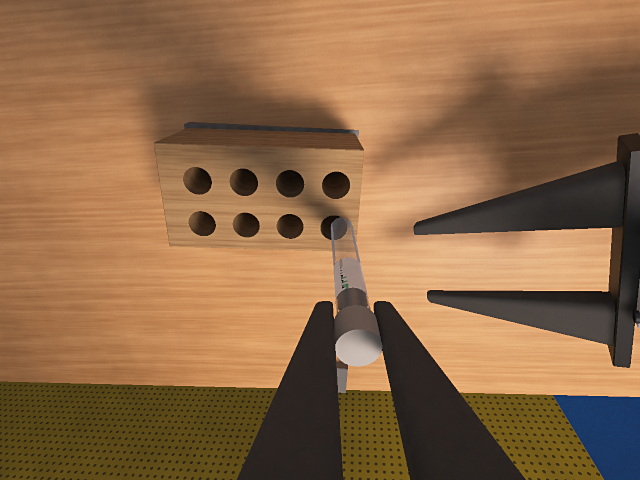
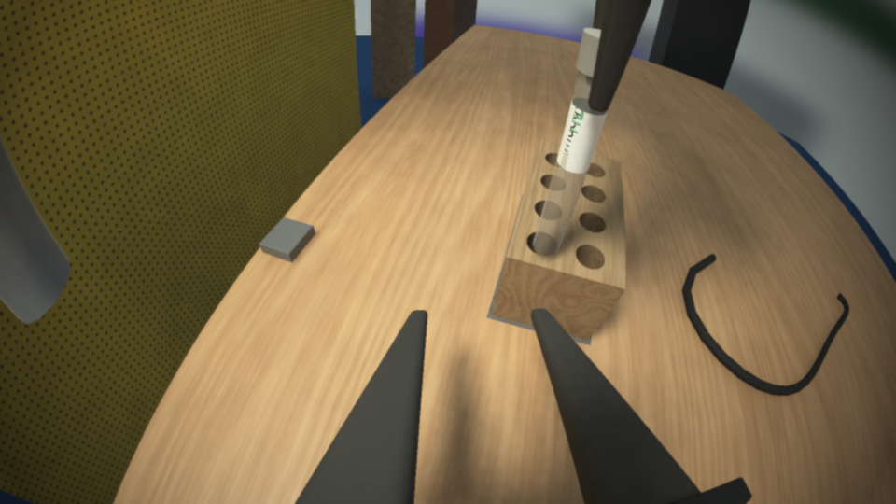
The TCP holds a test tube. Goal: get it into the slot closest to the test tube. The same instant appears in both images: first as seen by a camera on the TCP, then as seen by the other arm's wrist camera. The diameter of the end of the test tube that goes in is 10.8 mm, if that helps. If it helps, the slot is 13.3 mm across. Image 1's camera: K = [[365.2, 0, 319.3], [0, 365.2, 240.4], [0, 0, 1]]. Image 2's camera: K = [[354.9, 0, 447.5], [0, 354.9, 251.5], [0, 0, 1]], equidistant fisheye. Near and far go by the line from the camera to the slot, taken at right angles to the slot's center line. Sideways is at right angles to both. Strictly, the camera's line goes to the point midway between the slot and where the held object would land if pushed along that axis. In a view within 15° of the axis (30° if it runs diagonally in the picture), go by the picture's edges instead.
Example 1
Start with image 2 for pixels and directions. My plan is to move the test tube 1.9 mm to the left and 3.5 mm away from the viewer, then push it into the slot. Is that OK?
Yes. It's already straight, so go ahead.
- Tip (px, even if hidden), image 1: [341, 227]
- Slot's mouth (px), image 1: [333, 227]
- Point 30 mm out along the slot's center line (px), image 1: [336, 255]
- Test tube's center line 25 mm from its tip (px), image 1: [344, 249]
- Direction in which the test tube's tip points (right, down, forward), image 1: [0.00, -0.42, 0.91]
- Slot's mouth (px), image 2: [542, 243]
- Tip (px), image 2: [545, 247]
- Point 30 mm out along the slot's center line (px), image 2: [559, 188]
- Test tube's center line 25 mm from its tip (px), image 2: [560, 201]
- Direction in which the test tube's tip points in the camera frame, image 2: [-0.02, 0.64, 0.77]
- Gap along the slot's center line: 2.1 mm
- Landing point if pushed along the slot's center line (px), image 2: [544, 250]
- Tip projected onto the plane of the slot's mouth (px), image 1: [341, 225]
